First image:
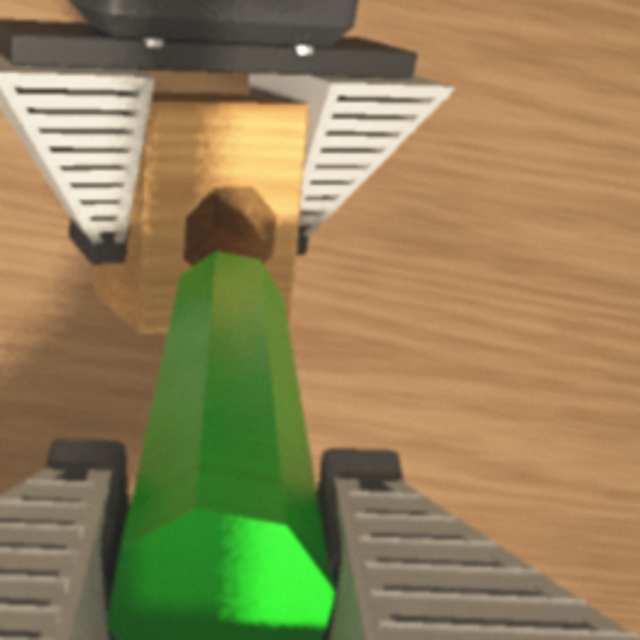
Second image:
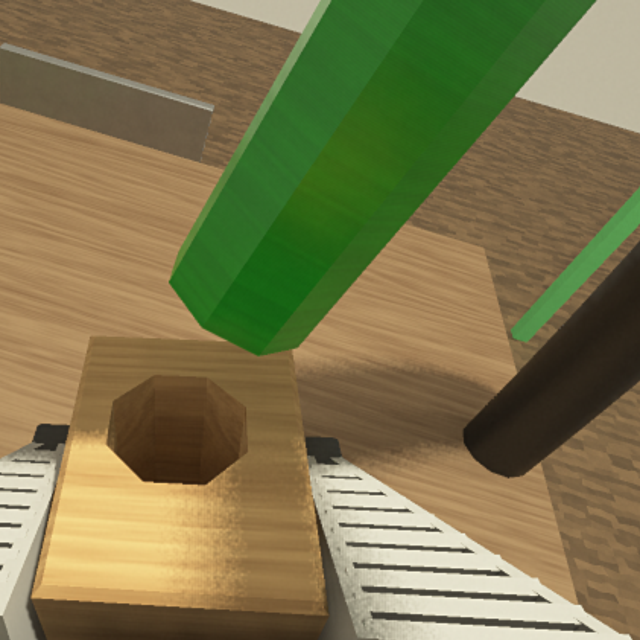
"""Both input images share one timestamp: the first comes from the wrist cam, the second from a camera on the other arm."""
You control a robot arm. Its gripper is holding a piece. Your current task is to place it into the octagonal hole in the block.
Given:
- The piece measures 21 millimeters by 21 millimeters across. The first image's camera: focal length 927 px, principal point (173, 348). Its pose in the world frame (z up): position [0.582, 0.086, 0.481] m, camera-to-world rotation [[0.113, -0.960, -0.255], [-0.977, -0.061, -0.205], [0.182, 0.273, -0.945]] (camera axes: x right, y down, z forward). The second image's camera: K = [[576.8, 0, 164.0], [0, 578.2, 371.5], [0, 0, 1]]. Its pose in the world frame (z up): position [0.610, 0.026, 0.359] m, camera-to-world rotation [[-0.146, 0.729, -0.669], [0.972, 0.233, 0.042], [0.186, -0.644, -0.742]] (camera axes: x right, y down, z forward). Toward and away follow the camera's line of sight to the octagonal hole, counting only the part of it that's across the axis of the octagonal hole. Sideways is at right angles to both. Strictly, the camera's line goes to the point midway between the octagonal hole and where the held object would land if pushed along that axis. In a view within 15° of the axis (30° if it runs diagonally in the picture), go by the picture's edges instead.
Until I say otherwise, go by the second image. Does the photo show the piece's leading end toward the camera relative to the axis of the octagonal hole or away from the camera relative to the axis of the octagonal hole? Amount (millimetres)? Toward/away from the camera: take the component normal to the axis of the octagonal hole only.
Away, 10.5 mm
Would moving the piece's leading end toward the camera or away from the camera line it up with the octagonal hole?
Toward
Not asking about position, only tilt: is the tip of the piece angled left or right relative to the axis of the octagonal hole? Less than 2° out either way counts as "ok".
Left
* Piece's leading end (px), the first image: (227, 305)
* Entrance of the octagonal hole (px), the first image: (230, 236)
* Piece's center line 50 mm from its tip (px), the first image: (224, 401)
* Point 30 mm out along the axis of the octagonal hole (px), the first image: (296, 269)
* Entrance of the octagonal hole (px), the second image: (177, 425)
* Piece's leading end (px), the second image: (236, 299)
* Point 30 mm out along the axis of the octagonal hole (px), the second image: (182, 265)
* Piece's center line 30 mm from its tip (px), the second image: (369, 109)
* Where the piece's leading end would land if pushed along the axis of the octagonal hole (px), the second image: (227, 380)
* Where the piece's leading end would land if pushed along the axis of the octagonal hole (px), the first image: (194, 283)
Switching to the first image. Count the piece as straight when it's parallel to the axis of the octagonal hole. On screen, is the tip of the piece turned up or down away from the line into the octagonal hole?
up
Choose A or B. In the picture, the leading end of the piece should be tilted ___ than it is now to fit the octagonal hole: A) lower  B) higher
A
